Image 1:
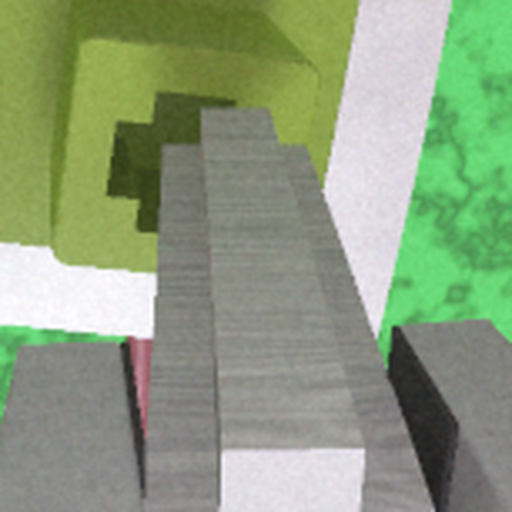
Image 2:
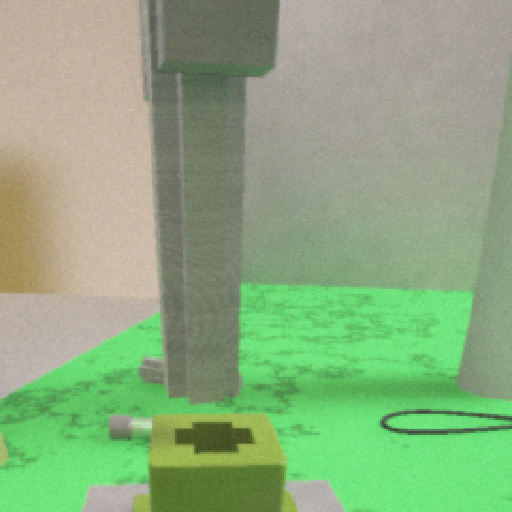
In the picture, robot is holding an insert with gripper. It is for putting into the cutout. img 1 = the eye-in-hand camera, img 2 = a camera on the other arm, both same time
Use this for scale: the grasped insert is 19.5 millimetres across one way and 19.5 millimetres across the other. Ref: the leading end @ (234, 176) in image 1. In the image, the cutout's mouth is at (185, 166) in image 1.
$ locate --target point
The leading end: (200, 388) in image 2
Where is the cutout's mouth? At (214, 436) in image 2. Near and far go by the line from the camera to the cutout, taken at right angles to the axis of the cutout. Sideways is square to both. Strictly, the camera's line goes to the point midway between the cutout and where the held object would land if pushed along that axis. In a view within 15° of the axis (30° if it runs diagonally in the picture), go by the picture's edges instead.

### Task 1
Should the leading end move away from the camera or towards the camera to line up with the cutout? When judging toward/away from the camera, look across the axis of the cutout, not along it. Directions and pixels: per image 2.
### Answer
towards

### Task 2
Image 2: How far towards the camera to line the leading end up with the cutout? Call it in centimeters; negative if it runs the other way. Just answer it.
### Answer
+0.46

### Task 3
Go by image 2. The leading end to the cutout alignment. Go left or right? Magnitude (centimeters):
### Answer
0.39 cm right

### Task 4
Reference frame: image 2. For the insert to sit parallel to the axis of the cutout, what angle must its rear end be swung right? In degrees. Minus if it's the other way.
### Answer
+1

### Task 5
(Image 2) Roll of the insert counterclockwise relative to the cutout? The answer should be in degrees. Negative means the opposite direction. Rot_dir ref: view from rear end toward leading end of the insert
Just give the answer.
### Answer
+9

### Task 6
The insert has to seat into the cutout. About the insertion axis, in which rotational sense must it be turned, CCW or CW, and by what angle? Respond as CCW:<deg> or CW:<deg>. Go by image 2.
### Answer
CW:9

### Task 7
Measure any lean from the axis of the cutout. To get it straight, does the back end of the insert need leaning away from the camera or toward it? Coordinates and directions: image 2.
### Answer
Away from the camera

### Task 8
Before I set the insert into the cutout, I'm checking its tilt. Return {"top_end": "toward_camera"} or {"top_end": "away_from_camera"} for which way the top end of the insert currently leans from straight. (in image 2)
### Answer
{"top_end": "toward_camera"}
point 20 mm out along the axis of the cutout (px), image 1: (203, 215)
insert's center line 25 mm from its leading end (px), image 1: (243, 240)
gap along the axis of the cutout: 1.29 cm
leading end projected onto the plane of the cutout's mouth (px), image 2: (200, 430)
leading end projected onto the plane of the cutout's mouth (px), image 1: (220, 147)
